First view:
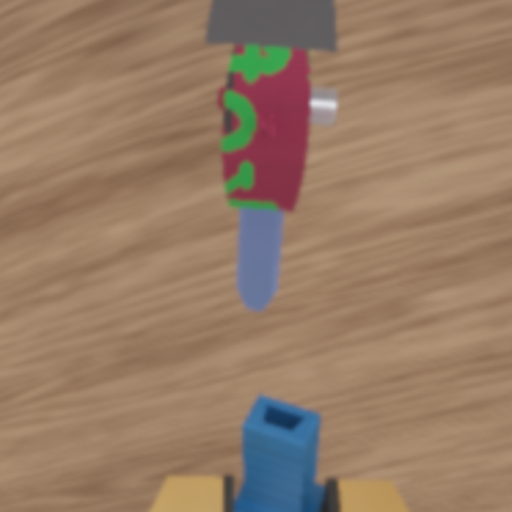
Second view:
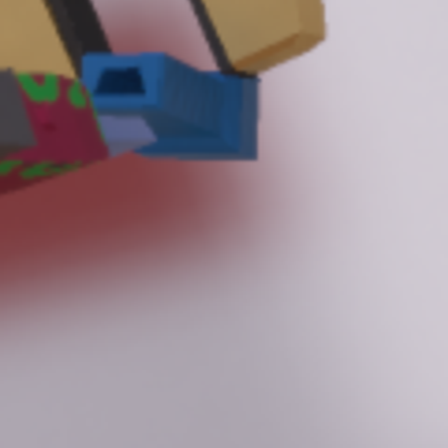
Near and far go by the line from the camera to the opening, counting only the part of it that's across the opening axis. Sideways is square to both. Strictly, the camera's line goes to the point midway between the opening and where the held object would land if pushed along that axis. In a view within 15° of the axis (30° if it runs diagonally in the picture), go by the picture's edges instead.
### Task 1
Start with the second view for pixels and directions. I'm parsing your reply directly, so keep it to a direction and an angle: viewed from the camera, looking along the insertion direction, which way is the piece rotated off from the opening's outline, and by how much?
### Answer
counterclockwise 19°
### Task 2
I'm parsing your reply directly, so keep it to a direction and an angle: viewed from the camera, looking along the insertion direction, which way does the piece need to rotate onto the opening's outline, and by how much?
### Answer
clockwise 19°
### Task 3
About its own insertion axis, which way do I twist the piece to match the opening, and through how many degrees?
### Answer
Clockwise, through 19 degrees.
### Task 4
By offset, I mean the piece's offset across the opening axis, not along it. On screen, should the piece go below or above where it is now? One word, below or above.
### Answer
above
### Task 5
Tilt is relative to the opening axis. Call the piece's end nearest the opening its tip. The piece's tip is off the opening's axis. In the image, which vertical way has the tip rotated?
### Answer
Up
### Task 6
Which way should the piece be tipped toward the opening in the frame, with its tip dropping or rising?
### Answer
dropping
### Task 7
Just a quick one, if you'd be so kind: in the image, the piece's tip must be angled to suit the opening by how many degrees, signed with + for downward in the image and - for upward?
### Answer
+8°
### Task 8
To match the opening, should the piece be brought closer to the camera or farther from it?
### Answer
Farther
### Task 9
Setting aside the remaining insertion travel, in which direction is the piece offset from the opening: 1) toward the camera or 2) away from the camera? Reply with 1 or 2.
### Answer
1
